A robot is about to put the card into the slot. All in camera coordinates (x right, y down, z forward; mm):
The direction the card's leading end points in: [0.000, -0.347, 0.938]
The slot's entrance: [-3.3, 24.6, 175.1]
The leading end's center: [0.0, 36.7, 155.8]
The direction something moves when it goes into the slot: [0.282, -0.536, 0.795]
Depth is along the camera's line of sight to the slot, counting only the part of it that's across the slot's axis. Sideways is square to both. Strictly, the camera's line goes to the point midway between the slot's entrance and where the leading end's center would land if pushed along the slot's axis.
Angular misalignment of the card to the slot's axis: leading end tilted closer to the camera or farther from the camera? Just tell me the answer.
farther

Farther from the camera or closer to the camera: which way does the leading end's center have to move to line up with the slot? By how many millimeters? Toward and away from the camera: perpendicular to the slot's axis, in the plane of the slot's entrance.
farther, 3.5 mm

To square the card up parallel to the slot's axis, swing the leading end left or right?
right

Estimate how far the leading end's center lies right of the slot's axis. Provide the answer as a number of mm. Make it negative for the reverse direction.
8.9
